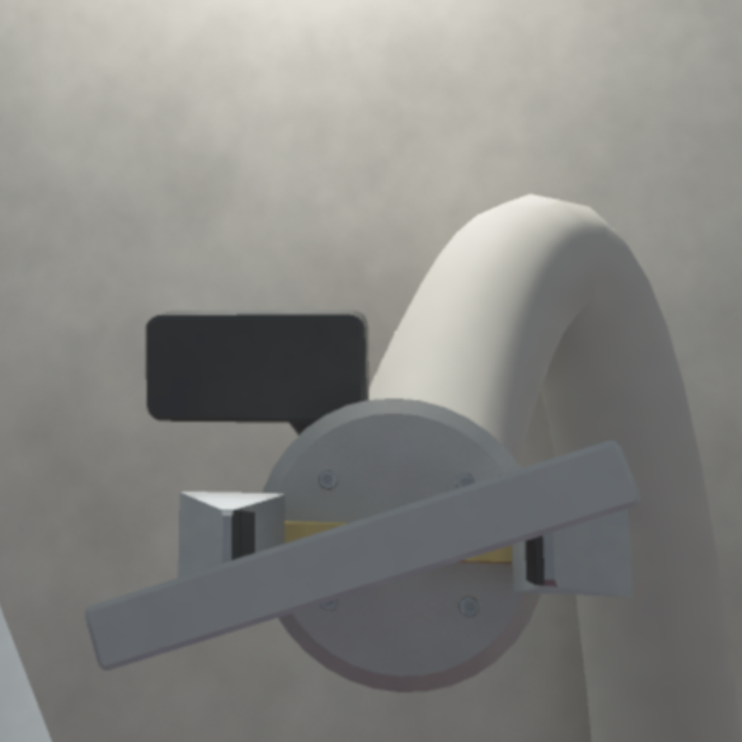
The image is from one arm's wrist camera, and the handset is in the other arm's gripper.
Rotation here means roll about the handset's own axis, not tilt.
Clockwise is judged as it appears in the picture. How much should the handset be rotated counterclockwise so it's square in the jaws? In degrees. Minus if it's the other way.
-19

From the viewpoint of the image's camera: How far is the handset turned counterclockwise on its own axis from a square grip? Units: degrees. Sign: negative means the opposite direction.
19

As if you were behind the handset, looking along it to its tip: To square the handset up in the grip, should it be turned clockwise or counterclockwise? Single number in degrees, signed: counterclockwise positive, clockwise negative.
19
